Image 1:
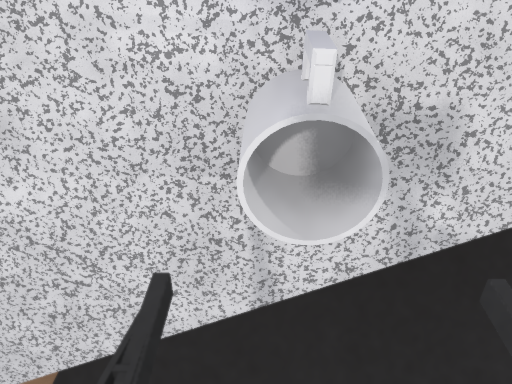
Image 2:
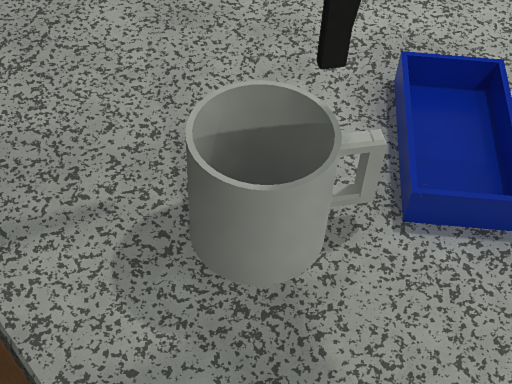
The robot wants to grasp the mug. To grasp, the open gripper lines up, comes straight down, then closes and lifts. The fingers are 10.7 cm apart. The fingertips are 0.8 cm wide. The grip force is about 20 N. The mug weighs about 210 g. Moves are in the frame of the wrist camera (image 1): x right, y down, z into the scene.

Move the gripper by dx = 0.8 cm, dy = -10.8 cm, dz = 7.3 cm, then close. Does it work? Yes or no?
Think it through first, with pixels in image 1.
Open fingertips: (216, 49) and (420, 49)
Their height above the table: 5.1 cm
Way in: clear.
The fingers overlap it by 2.0 cm from their tips.
Width at the pads: 1.1 cm
Once gripped, the pads press on it head-on.
Weight: about 210 g
Center of mass: (306, 139), 5.8 cm horizontally from the middle of where it's gripped
The pads can hold that.
Answer: Yes
